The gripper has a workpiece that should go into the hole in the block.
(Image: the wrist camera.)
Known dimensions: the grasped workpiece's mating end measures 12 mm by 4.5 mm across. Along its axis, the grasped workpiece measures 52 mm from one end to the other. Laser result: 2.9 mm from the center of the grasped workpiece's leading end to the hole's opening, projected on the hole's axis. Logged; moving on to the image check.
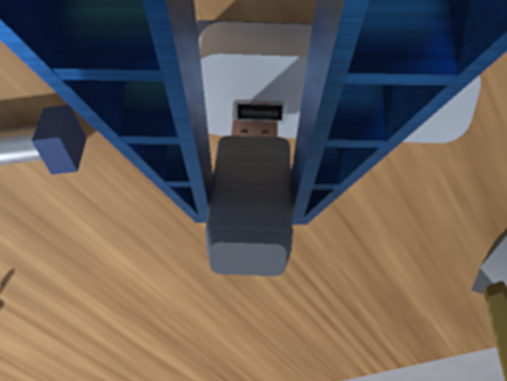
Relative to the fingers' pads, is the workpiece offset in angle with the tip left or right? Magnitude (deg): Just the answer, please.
1 deg right

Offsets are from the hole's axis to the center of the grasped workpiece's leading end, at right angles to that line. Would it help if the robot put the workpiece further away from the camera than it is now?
No
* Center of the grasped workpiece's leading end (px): (255, 127)
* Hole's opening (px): (259, 112)
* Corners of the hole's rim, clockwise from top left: (236, 103), (283, 104), (282, 120), (236, 119)
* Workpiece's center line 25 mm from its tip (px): (252, 182)
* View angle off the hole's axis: 29 deg
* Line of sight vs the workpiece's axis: 30 deg
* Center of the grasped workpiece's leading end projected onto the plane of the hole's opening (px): (255, 122)
